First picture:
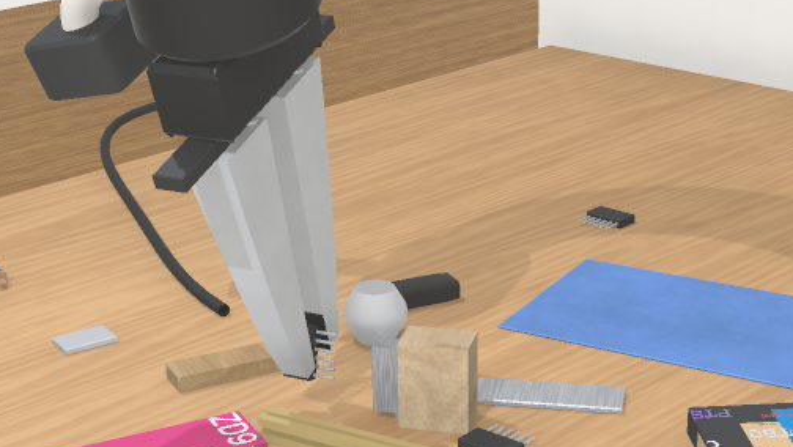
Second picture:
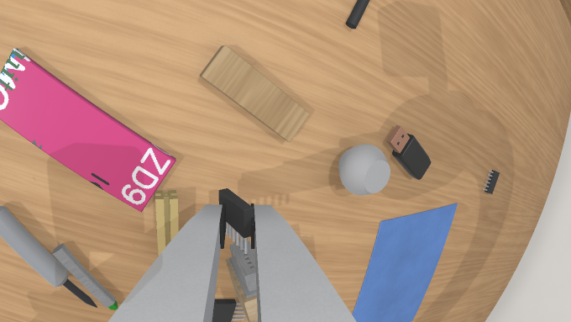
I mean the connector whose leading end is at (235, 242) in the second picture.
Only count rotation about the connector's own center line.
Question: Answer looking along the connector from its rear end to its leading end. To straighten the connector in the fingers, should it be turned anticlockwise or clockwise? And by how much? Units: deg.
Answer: 29.7° clockwise
